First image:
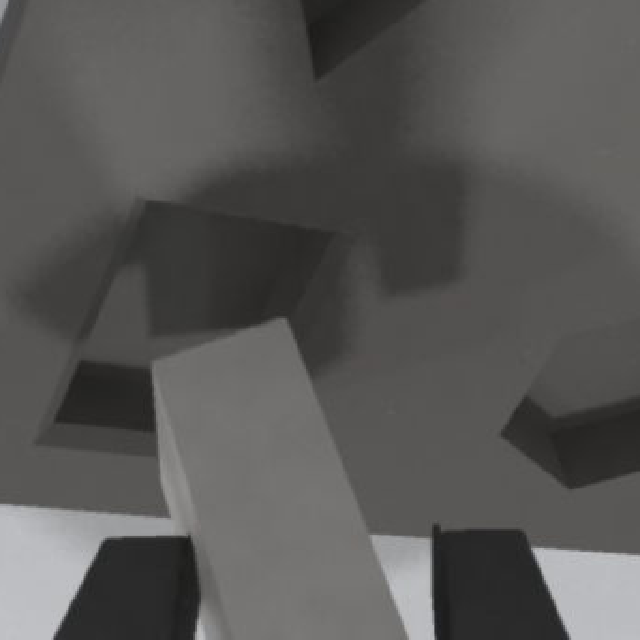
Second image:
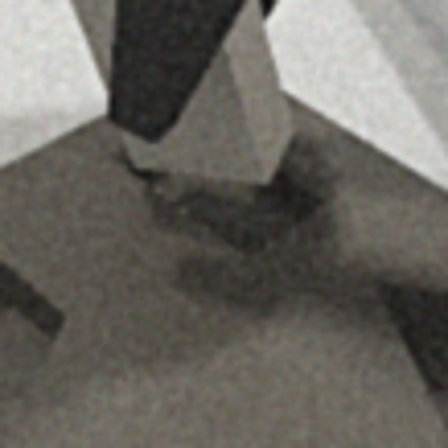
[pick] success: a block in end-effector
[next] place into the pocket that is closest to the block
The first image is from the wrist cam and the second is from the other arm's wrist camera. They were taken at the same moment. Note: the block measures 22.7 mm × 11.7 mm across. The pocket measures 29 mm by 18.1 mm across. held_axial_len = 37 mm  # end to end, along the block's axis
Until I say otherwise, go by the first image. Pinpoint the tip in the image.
[218, 398]

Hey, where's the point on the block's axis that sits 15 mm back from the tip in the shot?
[272, 562]

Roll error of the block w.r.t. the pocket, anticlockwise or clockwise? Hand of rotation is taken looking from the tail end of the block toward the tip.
anticlockwise

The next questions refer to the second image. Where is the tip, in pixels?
[215, 150]

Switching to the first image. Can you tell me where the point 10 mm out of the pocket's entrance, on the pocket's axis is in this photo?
[200, 432]

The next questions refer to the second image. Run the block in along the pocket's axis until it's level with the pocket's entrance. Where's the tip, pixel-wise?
[213, 180]

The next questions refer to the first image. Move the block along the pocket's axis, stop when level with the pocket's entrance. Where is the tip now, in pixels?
[212, 345]

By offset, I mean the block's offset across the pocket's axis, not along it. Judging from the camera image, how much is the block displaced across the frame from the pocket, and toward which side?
1.8 mm toward the right

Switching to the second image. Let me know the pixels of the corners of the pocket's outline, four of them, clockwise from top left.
[120, 156], [201, 112], [328, 195], [247, 248]

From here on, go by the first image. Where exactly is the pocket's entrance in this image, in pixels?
[192, 342]

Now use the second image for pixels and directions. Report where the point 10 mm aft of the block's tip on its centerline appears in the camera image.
[199, 104]

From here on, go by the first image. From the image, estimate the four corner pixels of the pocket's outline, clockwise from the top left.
[148, 212], [338, 244], [230, 453], [53, 435]

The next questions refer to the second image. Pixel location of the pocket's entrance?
[223, 175]

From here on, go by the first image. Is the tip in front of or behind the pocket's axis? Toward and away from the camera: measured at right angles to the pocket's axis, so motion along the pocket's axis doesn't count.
behind

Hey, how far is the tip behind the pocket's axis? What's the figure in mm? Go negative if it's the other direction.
+0.9

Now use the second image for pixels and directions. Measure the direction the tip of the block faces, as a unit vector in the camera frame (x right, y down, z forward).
[0.19, 0.78, 0.60]

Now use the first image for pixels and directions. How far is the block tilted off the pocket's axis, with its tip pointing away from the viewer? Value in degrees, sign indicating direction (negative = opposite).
-13

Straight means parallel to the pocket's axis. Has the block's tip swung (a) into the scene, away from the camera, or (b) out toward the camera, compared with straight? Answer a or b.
b

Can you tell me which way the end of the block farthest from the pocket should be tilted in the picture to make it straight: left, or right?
Left

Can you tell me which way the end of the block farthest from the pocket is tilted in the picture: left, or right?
Right

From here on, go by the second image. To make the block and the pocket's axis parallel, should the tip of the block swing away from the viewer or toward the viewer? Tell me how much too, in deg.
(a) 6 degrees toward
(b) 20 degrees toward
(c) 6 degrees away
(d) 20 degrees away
a
